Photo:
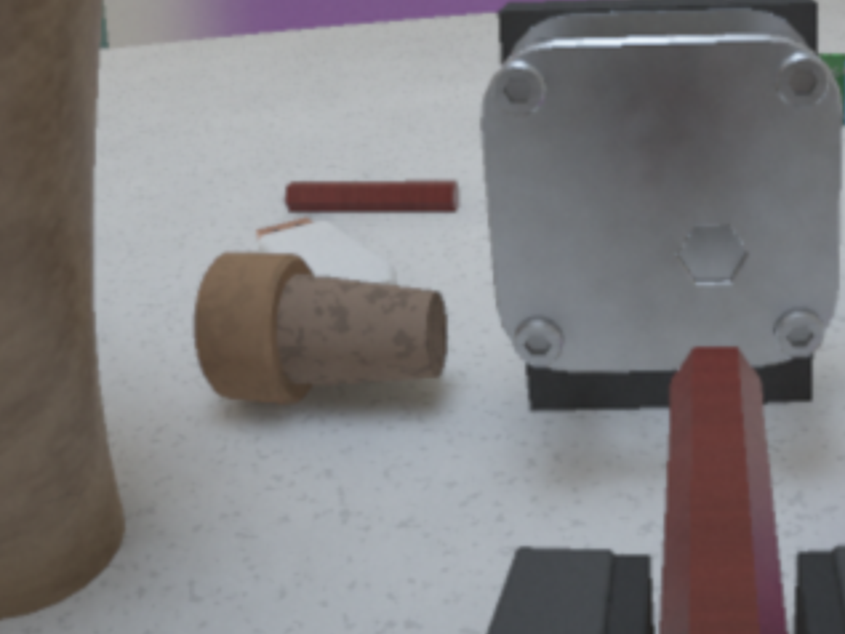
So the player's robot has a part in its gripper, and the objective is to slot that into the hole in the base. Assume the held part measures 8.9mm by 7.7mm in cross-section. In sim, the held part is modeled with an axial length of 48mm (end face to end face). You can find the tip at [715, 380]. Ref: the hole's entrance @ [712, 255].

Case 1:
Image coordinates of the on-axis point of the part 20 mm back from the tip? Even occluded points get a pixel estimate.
[719, 497]
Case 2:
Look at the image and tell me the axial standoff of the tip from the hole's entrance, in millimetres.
31.7
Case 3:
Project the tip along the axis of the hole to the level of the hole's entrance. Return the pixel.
[700, 260]
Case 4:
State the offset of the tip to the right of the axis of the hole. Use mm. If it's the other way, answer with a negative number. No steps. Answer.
-1.7
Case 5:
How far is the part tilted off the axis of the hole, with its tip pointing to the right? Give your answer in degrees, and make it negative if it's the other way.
3
